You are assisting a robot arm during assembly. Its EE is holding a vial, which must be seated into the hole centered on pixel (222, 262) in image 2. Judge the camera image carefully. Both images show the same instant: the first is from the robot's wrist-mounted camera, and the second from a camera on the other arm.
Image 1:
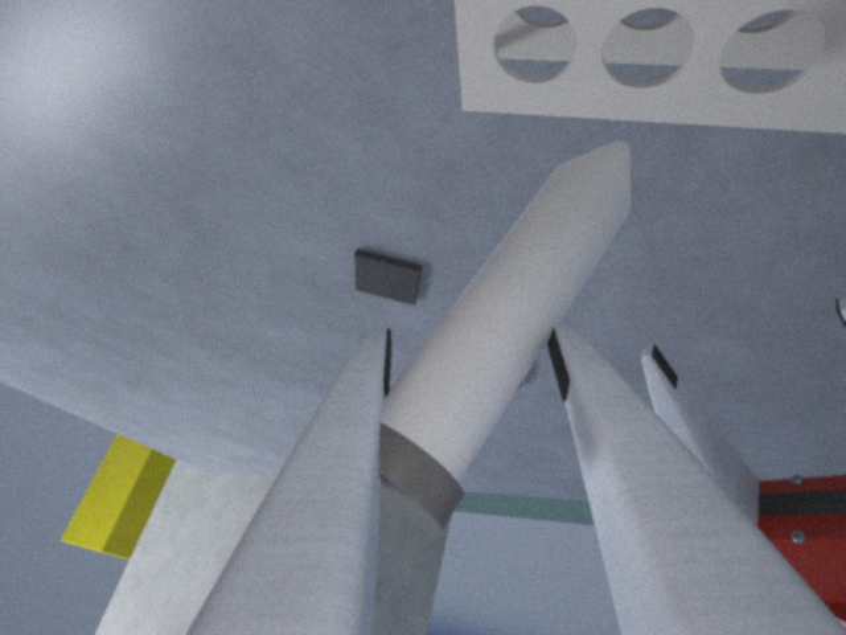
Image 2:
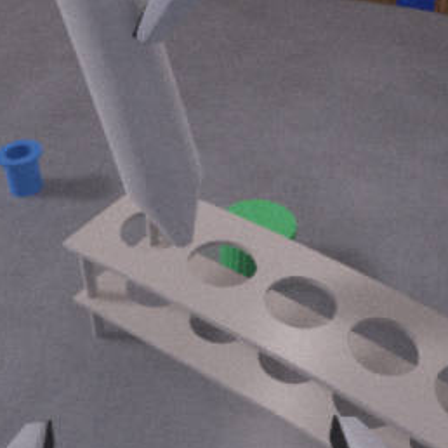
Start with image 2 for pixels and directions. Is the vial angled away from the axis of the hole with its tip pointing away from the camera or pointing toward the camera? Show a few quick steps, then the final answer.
If it were straight, the vial would be seen about 50° from end-on
It's seen about 65° from end-on
Its back end leans 65 - 50 = 15° away from the camera, so its tip points toward the camera
Answer: toward

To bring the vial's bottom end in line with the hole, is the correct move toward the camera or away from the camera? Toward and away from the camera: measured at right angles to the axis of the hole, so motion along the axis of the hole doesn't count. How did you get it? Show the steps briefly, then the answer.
Image 2: tip at (183, 243), hole at (222, 262)
Image 1: tip at (620, 149), hole at (647, 50)
Let g be the gap along the axis, d the offset away from image 2's camera, and s the offset to the right in image 2
s ≈ -12.7 mm
In image 2 it looks 5.7 mm out along the axis: 0.74 g + 0.67 d + 0.03 s = 5.7
In image 1 it looks 25.4 mm out along the axis: 0.56 g - 0.74 d - 0.39 s = 25.4
Solving: g = 19.7 mm, d = -12.7 mm
Answer: away

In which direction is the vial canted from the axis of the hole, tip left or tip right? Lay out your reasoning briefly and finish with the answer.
Tip at (183, 243)
50 mm back along its center line: (134, 90)
If it were straight, that would be at (178, 98)
The difference has a component of 47.2 px left
At about 3.75 px/mm, that's 47.2 / 3.75 = 12.6 mm
Its back end leans asin(12.6 / 50) = 15° that way, so its tip points right
Answer: right

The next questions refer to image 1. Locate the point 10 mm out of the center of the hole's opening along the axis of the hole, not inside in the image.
(645, 73)

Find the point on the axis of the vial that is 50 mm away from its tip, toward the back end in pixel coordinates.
(538, 267)

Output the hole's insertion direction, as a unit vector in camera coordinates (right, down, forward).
[0.24, -0.84, 0.49]

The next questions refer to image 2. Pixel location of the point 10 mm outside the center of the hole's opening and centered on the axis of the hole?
(223, 240)

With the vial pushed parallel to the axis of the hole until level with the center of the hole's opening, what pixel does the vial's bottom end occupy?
(184, 288)

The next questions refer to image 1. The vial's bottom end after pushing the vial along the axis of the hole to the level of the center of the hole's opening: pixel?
(624, 104)

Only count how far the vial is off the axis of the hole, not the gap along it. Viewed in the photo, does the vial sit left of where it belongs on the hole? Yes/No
Yes

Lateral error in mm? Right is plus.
-4.8 mm
